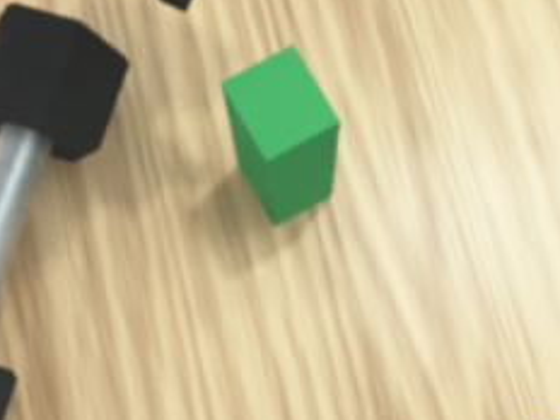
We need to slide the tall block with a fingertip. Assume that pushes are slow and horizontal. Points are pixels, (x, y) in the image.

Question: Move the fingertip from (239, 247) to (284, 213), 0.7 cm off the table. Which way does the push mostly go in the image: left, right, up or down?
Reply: right

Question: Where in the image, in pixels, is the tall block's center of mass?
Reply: (282, 145)

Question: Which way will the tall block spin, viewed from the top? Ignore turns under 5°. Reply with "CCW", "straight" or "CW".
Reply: CCW
